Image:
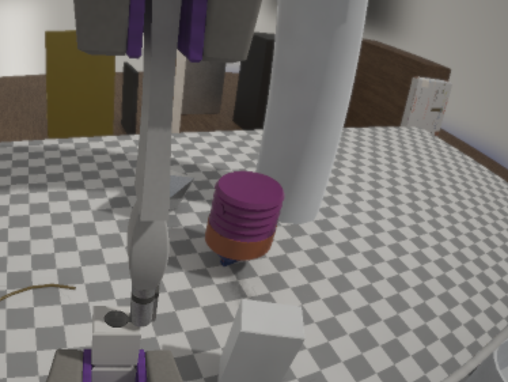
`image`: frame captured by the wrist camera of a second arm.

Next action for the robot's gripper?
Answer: Tilt the held insert's back end 3° towards the camera, pivoting on its leading end. Shift the held insert 4 mm left and 1 mm away from the camera. Then slide it straight in.
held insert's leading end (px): [140, 319]
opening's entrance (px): [116, 318]
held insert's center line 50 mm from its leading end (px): [159, 26]
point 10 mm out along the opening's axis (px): [119, 279]
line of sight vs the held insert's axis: 47°
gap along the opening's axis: 1 mm
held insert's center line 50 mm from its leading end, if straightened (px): [168, 27]
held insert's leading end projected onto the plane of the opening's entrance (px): [140, 324]
